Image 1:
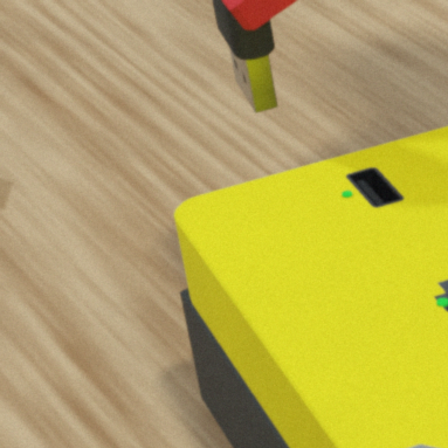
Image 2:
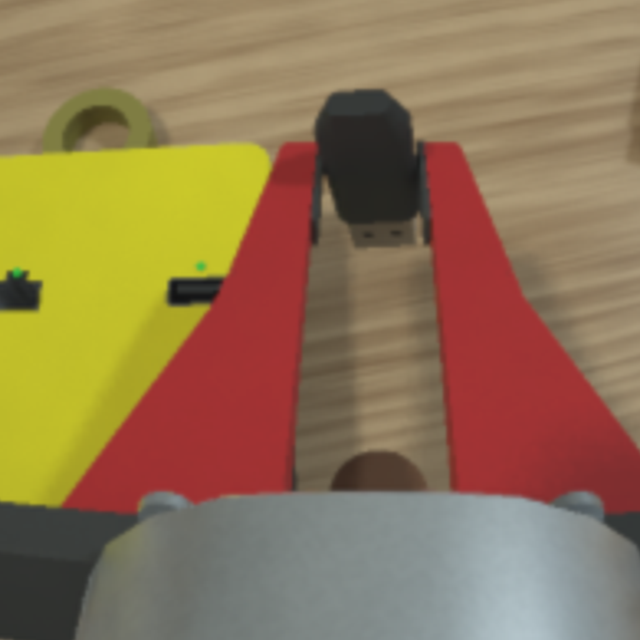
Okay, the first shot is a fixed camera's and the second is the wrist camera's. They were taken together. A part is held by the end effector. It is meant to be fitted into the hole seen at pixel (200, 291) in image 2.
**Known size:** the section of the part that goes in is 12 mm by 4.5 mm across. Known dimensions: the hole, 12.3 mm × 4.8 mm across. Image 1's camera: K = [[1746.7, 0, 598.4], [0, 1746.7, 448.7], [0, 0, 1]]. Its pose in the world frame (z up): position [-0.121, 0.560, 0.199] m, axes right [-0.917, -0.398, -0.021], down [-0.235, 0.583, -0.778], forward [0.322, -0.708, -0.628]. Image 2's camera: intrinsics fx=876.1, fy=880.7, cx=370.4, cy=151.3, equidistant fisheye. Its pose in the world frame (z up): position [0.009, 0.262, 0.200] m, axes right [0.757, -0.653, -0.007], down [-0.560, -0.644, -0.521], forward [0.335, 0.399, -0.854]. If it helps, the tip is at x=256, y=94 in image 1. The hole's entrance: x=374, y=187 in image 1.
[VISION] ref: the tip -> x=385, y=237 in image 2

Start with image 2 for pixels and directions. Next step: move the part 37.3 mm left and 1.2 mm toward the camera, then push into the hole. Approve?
No. Swing the part's top 5 degrees right and 4 degrees toward the camera, pivoting on its tip. Twist it 3 degrees counterclockwise, as seen from its top. Then make that move, and push it straight in.
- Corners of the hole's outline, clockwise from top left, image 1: x=348, y=175, x=373, y=168, x=401, y=199, x=376, y=206
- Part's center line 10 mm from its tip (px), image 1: x=248, y=48
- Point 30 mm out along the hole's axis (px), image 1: x=356, y=28
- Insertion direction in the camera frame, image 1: [0.02, 0.78, 0.63]
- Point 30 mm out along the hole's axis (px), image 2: x=167, y=221
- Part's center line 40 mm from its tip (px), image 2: x=360, y=113
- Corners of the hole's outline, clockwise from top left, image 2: x=170, y=280, x=231, y=278, x=231, y=301, x=169, y=303
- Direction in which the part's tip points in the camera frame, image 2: [0.11, 0.56, 0.82]
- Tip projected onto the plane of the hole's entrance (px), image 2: x=385, y=246
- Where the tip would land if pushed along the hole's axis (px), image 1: x=259, y=113
